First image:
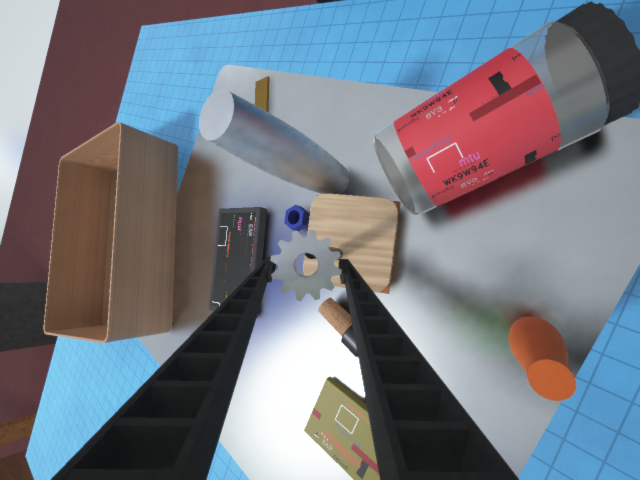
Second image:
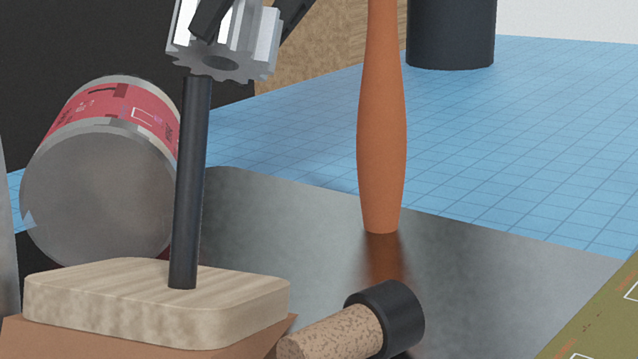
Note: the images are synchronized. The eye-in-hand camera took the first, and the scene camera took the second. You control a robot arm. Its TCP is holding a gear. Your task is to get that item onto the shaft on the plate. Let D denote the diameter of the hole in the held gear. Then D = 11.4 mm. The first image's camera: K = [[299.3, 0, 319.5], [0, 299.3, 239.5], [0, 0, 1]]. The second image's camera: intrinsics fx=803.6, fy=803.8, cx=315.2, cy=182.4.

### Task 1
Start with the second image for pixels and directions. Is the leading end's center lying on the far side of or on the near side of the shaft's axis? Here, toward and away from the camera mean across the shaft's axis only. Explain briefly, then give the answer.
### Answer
The second image: leading end at [220, 63], shaft at [197, 78]
The first image: leading end at [306, 264], shaft at [311, 250]
Let g be the gap along the axis, d the offset away from the second image's camera, and s the offset to the right in the second image
s ≈ 6.3 mm
In the second image it looks 5.0 mm out along the axis: 1.0 g - 0.06 d = 5.0
In the first image it looks 1.5 mm out along the axis: 0.29 g - 0.85 d - 0.44 s = 1.5
Solving: g = 4.8 mm, d = -3.4 mm
Final answer: near side

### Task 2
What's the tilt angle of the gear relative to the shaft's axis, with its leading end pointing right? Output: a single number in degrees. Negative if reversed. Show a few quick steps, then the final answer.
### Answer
Leading end at [220, 63]
10 mm back along its center line: [226, 32]
If it were straight, that would be at [222, 29]
The difference has a component of 3.8 px right
At about 3.38 px/mm, that's 3.8 / 3.38 = 1.1 mm
Its back end leans asin(1.1 / 10) = 6° that way, so its leading end points left
Final answer: -6

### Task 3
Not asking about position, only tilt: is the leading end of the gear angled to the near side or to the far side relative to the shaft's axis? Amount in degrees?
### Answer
near side, 15 deg
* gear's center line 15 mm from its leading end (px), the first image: [306, 265]
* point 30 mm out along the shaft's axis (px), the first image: [291, 248]
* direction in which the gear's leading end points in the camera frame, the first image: [-0.02, 0.06, 1.00]
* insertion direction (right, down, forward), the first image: [0.26, 0.07, 0.96]
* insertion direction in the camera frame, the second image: [-0.08, 1.00, 0.05]
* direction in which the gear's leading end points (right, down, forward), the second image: [-0.16, 0.96, -0.23]
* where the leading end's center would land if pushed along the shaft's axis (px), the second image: [218, 79]
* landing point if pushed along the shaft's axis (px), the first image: [309, 264]
